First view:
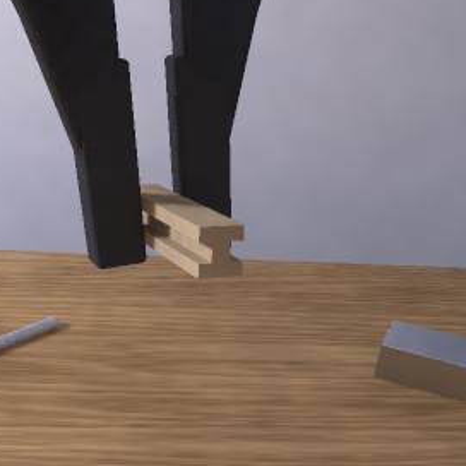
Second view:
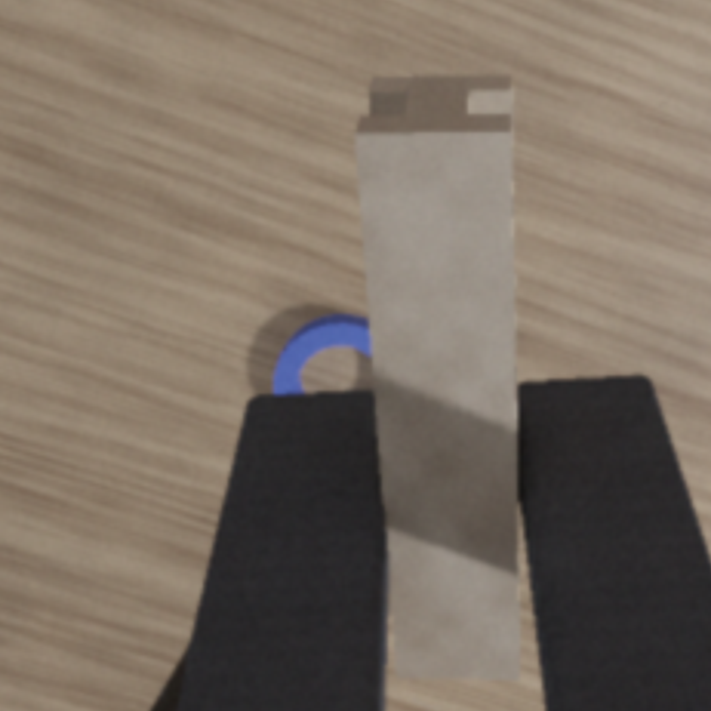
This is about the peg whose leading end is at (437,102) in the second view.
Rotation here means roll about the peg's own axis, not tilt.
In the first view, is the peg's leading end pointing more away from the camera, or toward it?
Toward
